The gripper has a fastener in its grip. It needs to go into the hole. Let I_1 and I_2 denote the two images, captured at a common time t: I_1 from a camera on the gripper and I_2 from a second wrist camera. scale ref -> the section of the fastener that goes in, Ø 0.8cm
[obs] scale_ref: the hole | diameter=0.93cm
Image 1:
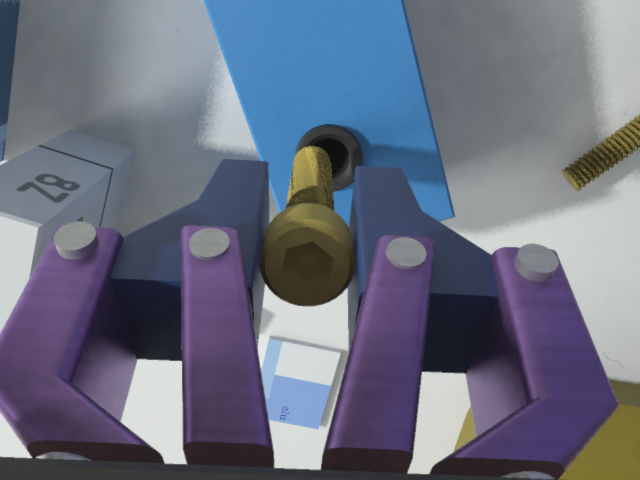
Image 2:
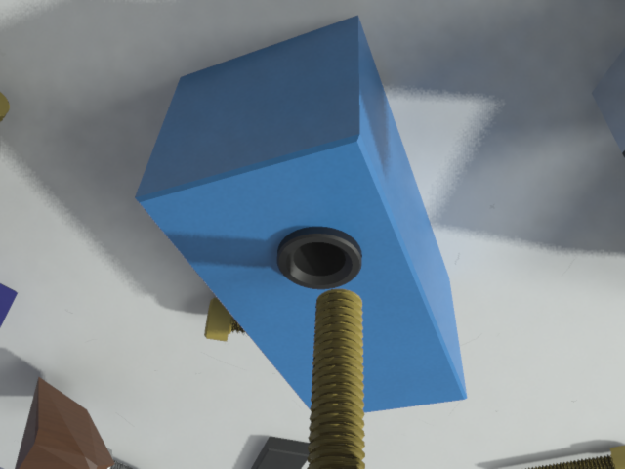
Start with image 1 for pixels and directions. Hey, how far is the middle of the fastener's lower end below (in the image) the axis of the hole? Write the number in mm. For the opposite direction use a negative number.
-1.0

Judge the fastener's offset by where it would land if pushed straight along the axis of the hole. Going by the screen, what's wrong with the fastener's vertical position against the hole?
It's high

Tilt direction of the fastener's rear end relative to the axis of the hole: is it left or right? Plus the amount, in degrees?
0°

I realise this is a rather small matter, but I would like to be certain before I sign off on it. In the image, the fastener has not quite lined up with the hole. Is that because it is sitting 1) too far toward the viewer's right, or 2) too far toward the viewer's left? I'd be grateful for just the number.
2

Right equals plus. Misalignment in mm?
-3.6 mm
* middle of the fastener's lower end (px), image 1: (312, 164)
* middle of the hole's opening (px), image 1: (328, 160)
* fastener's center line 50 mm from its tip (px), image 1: (307, 262)
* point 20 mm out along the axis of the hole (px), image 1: (330, 186)
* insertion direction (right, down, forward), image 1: [0.00, -0.37, 0.93]
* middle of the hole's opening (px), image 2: (319, 264)
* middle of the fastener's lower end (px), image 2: (339, 301)
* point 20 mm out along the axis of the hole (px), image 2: (313, 365)
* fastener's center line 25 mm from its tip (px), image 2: (336, 448)
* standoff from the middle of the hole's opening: 7.4 mm
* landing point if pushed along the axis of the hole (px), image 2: (339, 268)
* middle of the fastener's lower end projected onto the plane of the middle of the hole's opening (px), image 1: (312, 155)
